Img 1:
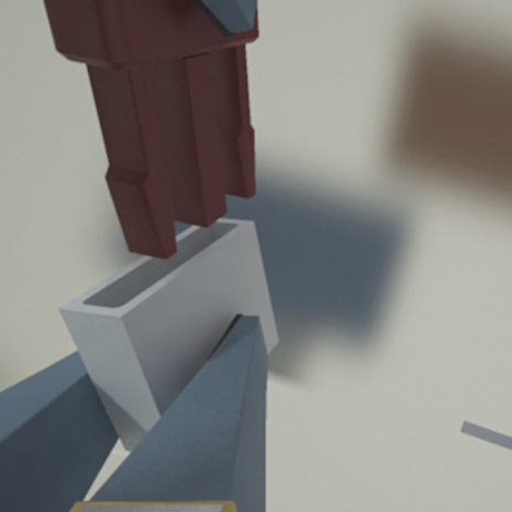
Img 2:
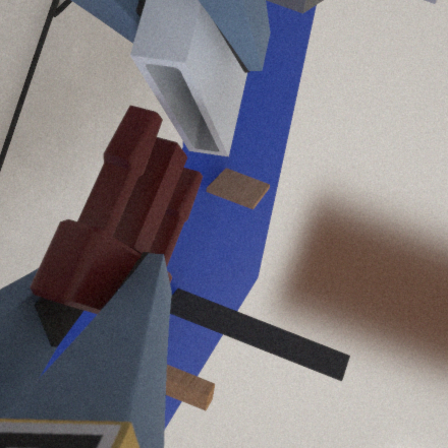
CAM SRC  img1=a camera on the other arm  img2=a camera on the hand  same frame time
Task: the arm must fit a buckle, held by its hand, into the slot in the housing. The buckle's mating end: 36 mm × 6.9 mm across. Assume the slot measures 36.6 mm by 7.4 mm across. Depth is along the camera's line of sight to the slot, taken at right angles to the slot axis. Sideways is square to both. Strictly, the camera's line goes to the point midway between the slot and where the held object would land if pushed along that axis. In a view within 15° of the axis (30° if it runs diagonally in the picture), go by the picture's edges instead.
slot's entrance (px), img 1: (171, 258)
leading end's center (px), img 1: (200, 218)
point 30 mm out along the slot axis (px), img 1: (116, 81)
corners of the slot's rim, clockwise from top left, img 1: (78, 303), (209, 221), (240, 223), (118, 308)
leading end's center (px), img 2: (170, 145)
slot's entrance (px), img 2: (187, 114)
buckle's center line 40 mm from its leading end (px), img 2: (107, 296)
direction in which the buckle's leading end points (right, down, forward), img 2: [0.30, -0.93, 0.21]
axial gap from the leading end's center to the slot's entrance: 6.2 mm
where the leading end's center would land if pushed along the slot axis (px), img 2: (176, 123)
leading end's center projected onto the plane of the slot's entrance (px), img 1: (208, 248)

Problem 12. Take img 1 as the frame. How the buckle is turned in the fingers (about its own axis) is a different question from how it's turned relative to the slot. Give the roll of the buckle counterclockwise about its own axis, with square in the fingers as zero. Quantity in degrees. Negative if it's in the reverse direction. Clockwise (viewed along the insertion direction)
2.8

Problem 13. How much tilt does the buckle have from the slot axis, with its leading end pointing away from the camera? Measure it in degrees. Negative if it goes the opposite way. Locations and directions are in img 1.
5.5

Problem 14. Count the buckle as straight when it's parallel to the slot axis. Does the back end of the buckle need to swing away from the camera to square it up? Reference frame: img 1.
Yes

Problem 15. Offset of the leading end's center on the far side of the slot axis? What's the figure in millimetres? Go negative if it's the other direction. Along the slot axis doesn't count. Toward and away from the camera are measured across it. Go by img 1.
1.1

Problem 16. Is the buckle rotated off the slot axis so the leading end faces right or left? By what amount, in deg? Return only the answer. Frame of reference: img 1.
left, 6.2°

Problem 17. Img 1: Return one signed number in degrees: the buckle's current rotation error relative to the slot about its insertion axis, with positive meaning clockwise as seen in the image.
-2.9

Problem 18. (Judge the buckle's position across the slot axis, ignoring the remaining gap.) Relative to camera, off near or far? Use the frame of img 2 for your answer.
Far

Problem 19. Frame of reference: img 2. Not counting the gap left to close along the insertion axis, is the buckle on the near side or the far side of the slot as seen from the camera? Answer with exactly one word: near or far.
far
